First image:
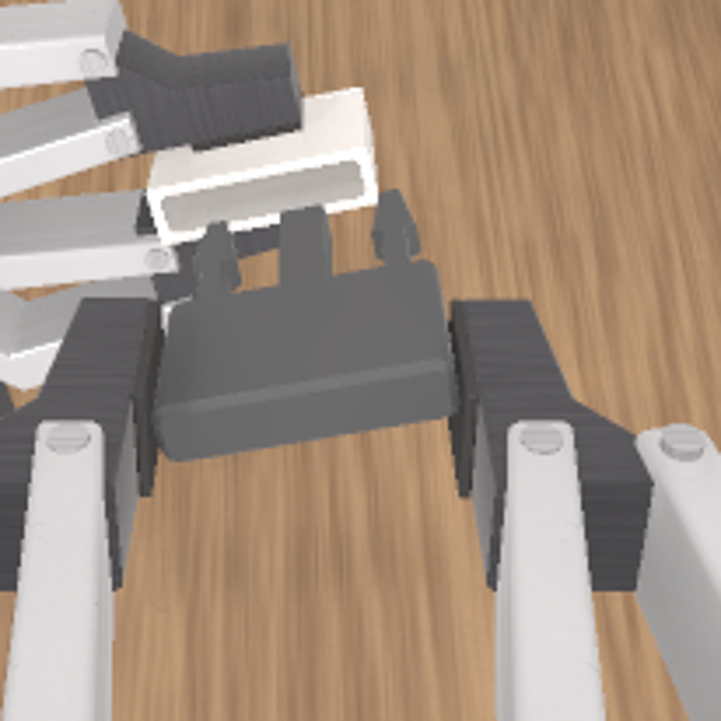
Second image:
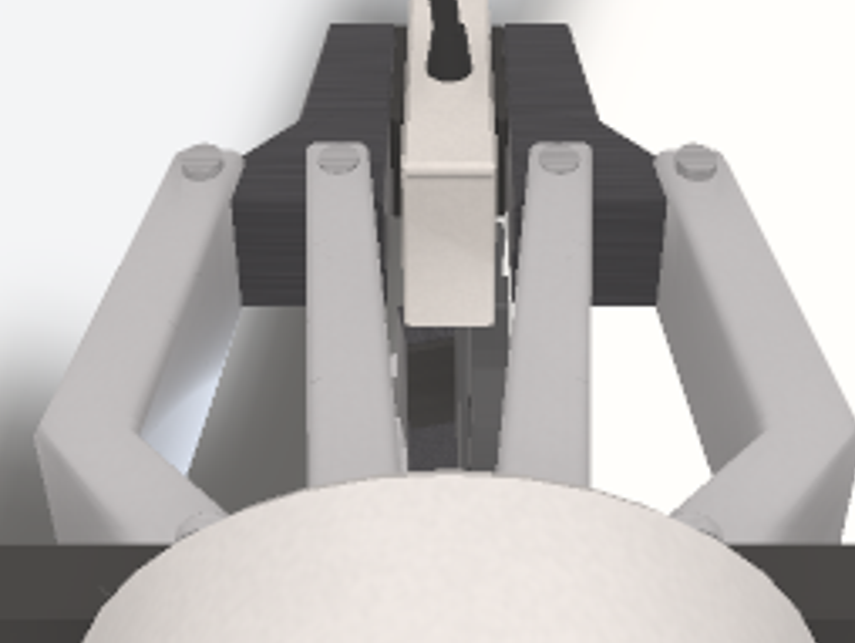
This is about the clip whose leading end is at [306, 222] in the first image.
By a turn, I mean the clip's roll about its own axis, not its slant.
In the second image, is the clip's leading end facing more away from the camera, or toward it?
Toward
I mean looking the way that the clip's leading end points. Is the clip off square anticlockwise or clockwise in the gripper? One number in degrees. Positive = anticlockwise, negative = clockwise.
12.3
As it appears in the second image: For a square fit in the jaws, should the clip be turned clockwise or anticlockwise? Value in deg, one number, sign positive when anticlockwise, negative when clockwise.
12.3
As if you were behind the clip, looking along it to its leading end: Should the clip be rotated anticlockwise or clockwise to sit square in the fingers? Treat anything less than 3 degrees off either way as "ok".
Clockwise
